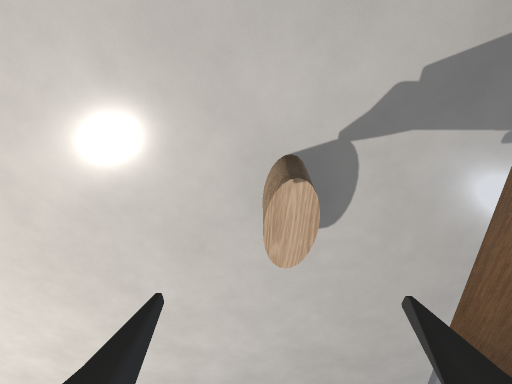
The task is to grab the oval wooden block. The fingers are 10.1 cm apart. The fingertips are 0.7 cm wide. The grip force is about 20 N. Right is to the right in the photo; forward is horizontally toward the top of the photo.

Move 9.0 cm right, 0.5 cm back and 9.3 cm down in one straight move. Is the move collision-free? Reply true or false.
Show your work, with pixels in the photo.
Path of the gripper's tip: [282, 298] to [388, 196]
Height above the table: 11.4 cm to 2.0 cm
After 10.0 cm, a finger hits the oval wooden block at [300, 207].
Answer: false

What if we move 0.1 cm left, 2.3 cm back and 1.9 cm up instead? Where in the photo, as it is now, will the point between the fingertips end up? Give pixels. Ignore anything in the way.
[280, 377]

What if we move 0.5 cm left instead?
[270, 298]

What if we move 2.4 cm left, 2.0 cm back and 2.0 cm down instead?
[232, 288]

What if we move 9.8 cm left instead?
[51, 295]

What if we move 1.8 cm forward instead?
[284, 269]

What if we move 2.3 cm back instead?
[279, 330]
